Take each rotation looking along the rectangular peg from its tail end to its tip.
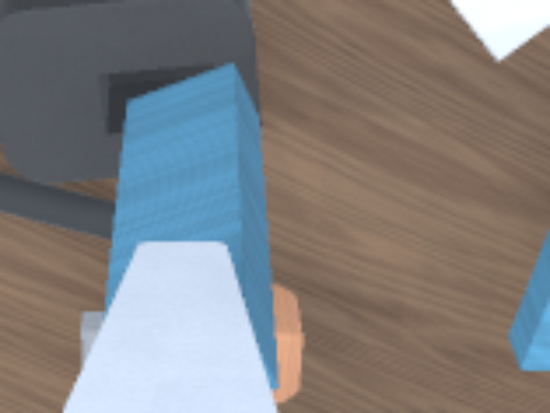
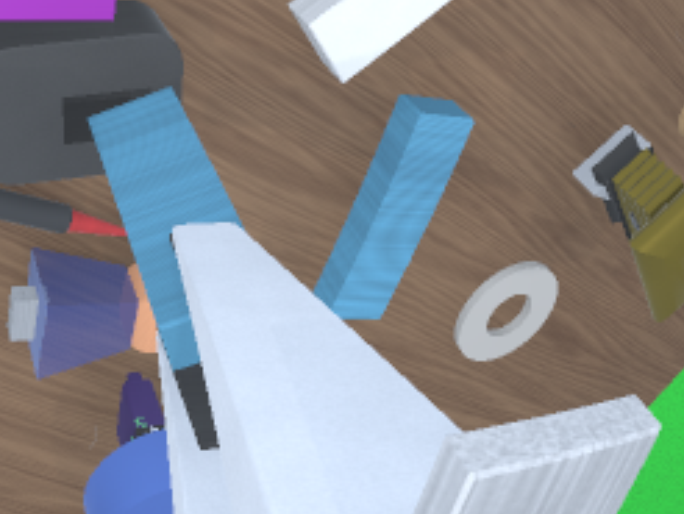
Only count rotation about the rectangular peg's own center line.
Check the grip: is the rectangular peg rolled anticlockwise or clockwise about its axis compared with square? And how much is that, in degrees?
22° anticlockwise
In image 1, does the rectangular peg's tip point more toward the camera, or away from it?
Away
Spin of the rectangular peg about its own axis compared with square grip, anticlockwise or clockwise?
Anticlockwise
